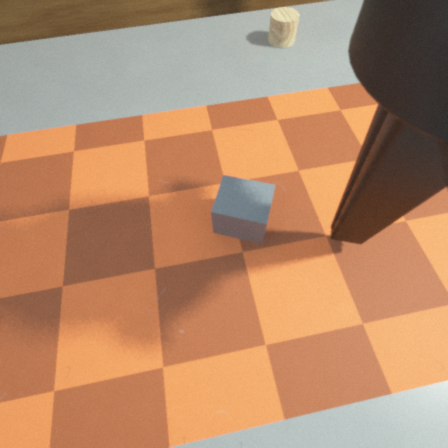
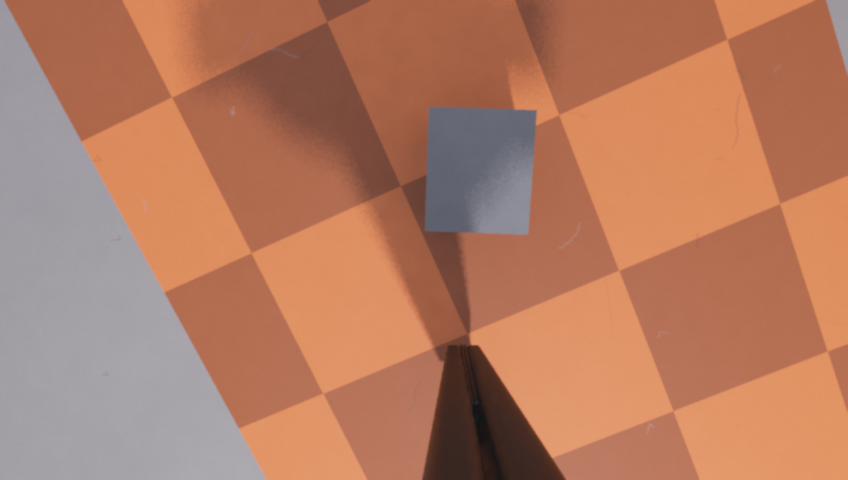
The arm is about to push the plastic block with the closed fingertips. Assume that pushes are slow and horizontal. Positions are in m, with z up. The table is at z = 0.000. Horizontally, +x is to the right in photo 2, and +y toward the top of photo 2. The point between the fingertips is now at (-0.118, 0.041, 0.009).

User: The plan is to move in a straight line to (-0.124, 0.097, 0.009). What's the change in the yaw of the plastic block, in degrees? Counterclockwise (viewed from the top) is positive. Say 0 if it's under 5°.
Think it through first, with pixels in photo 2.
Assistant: The push goes from (463, 370) to (444, 197).
In photo 2, it goes mostly up.
The center of mass is at (474, 172).
The push's line passes left of the center of mass.
Pushing up, left of the center of mass, turns it clockwise.
Answer: -14
